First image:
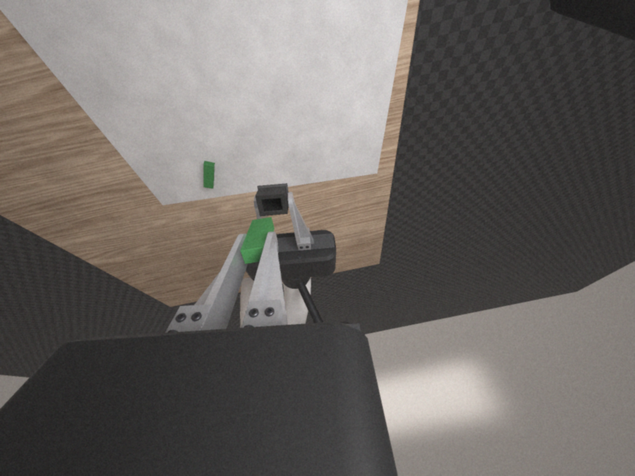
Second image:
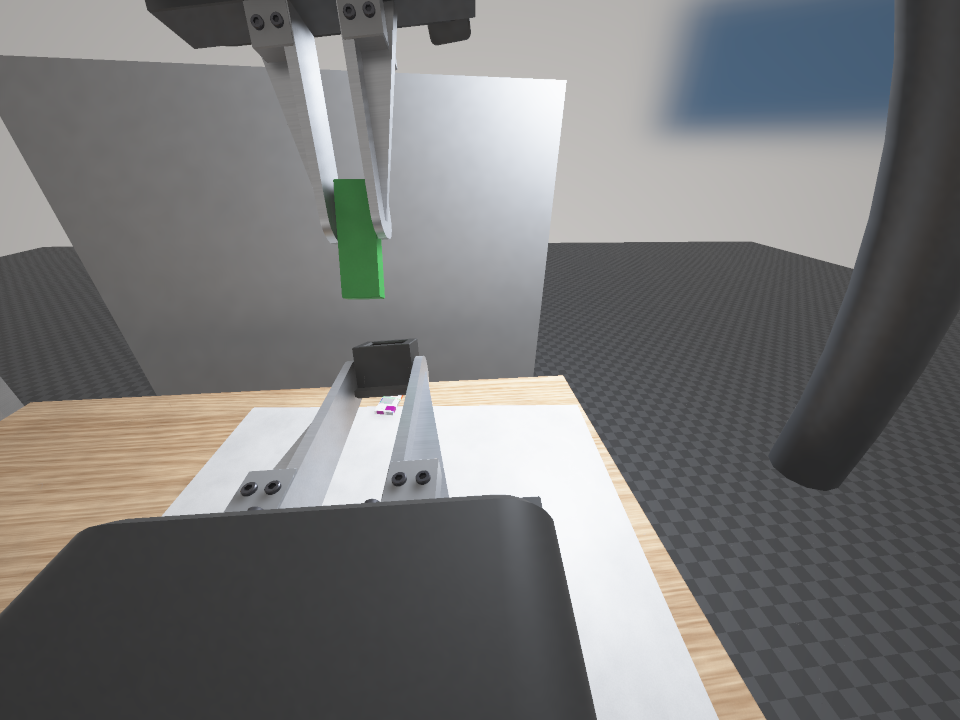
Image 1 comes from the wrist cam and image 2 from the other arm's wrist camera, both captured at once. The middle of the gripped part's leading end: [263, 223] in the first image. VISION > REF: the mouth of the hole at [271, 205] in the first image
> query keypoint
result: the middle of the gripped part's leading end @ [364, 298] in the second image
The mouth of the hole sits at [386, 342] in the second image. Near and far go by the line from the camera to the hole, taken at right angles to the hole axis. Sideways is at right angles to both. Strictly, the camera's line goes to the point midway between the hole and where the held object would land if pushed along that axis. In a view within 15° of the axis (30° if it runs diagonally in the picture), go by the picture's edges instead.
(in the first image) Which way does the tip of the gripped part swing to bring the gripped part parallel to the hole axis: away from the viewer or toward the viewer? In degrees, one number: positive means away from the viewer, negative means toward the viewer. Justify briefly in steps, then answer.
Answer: Tip at [263, 223]
50 mm back along its center line: [255, 251]
If it were straight, that would be at [253, 255]
The difference has a component of 4.2 px toward the viewer
At about 1.04 px/mm, that's 4.2 / 1.04 = 4.0 mm
Its back end leans asin(4.0 / 50) = 5° that way, so its tip points away from the viewer
Final answer: -5

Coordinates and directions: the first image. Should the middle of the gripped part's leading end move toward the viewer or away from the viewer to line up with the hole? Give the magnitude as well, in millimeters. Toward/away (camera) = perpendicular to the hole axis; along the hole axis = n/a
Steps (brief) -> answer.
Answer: The first image: tip at [263, 223], hole at [271, 205]
The second image: tip at [364, 298], hole at [386, 342]
Let g be the gap along the axis, d the offset away from the first image's camera, and s the offset to the right in the first image
s ≈ -2.6 mm
In the first image it looks 19.1 mm out along the axis: 0.44 g + 0.9 d + 0.01 s = 19.1
In the second image it looks 23.3 mm out along the axis: 0.99 g - 0.09 d - 0.07 s = 23.3
Solving: g = 24.2 mm, d = 9.4 mm
Final answer: 9.4 mm toward

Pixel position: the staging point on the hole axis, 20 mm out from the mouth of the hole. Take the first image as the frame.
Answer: [269, 214]

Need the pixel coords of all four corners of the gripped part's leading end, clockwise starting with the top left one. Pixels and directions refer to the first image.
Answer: [252, 220], [271, 217], [273, 227], [256, 230]

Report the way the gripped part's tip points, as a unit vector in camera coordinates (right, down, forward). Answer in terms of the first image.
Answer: [-0.09, -0.48, 0.87]

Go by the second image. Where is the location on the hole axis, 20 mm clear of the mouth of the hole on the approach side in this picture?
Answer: [381, 305]

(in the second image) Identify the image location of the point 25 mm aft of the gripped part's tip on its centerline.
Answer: [360, 247]

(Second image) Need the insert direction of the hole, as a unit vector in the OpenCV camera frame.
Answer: [0.07, 0.98, 0.19]

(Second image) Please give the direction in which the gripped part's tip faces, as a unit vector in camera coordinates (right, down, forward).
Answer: [0.03, 0.99, 0.12]

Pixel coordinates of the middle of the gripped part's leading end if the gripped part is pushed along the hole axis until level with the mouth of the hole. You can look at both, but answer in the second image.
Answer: [370, 345]

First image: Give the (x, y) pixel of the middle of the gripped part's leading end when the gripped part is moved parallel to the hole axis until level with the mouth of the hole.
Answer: [267, 212]
